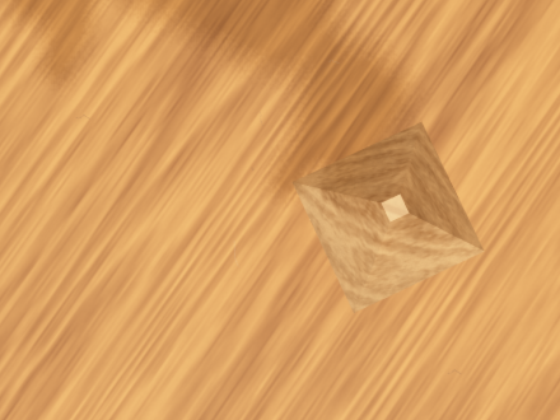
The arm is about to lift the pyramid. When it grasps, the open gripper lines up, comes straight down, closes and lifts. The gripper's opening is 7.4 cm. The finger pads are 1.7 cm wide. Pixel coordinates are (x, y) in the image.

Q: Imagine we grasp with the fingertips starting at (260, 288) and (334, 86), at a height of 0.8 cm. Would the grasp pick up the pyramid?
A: No
